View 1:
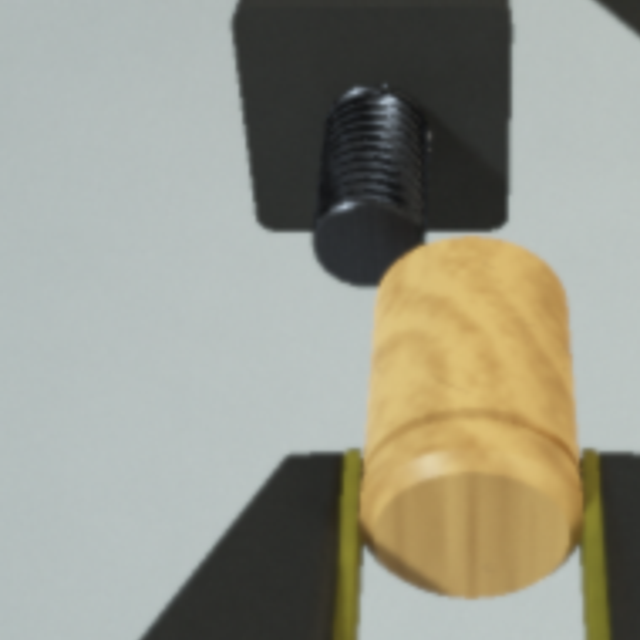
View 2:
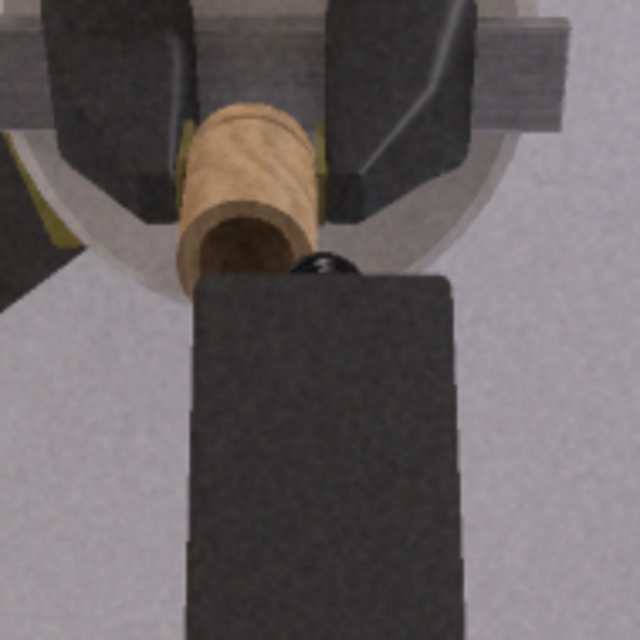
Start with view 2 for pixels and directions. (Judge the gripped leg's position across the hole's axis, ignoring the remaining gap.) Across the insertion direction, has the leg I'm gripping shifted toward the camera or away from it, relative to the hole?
It has shifted toward the camera.

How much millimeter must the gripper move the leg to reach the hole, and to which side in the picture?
8.7 mm to the left

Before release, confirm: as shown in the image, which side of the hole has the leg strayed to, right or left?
Right

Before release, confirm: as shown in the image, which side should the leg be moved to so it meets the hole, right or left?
Left
